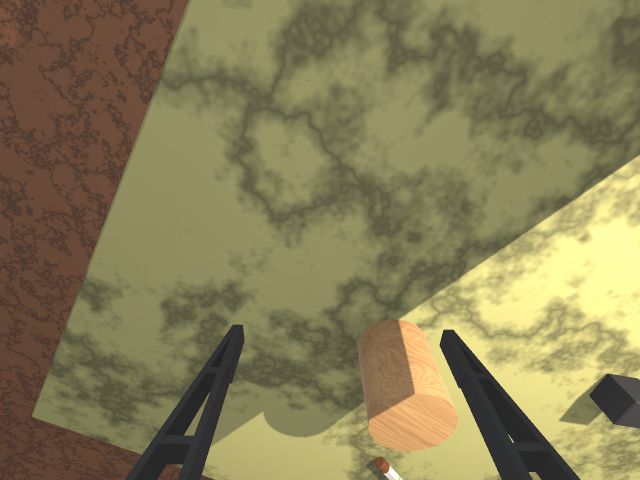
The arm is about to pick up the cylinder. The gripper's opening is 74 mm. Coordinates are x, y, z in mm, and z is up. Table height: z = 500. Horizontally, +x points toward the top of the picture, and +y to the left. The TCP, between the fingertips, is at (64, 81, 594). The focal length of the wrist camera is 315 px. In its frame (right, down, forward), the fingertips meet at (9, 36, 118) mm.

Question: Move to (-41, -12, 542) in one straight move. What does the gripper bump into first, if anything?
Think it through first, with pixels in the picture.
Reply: Path of the gripper's tip: (342, 335) to (471, 400)
Height above the table: 94 mm to 42 mm
After 107 mm, a finger hits the cylinder at (386, 401).
Answer: The cylinder

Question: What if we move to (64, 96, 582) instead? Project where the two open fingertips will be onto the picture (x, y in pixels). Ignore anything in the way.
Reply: (213, 313) and (395, 317)

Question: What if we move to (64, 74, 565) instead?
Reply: (272, 289) and (434, 292)
